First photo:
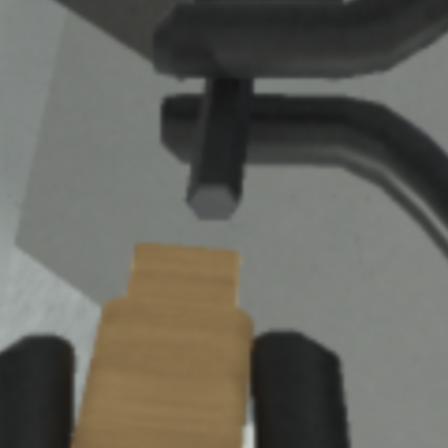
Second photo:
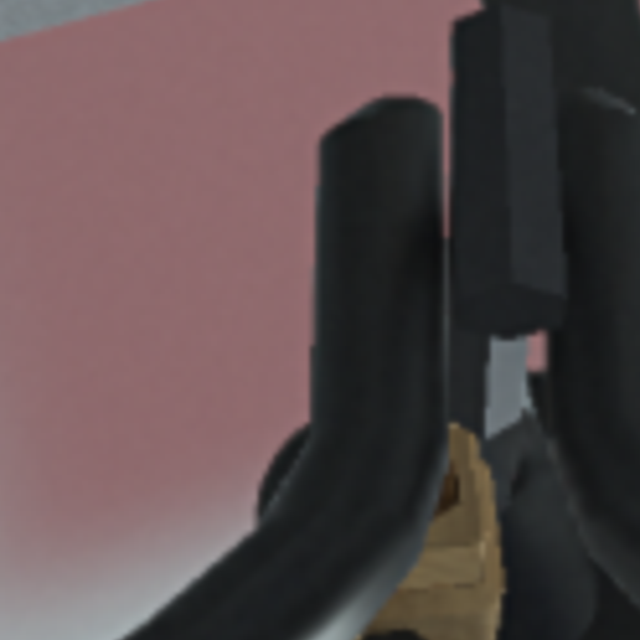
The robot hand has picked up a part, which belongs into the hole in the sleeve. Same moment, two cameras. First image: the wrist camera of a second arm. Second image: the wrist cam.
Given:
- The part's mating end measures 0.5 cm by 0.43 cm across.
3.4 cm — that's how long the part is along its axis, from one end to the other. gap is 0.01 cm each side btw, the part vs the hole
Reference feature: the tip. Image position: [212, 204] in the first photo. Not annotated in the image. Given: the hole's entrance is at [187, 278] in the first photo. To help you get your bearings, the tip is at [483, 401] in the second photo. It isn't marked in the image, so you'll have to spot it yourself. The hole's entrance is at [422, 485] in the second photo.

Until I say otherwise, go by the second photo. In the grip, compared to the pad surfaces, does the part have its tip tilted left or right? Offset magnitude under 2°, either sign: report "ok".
left

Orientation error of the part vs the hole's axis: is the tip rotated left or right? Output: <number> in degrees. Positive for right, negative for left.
1

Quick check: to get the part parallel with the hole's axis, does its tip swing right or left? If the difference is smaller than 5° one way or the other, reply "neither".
neither

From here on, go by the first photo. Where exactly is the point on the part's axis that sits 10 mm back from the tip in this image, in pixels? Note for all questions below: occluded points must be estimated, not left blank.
[221, 137]

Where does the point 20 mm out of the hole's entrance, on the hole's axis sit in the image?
[208, 134]

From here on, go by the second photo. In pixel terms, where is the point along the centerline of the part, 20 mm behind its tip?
[493, 223]

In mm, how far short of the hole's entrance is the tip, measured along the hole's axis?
13.8 mm

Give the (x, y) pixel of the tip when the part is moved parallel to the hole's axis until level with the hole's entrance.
[472, 495]

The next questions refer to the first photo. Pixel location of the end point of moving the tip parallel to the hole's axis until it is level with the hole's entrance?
[198, 308]

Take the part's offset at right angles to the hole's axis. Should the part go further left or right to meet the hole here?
left
